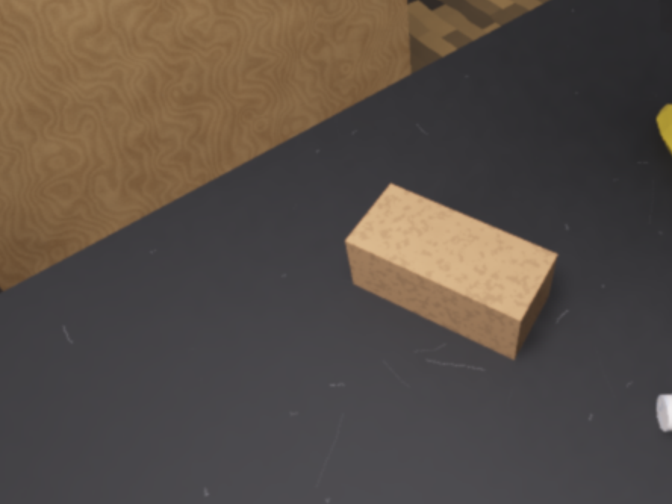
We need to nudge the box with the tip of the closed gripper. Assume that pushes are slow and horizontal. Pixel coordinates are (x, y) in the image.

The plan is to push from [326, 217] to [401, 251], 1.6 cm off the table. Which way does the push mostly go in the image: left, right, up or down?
right

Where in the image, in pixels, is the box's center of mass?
[451, 269]

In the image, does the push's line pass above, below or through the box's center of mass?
Through it

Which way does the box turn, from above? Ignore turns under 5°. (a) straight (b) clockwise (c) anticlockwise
a
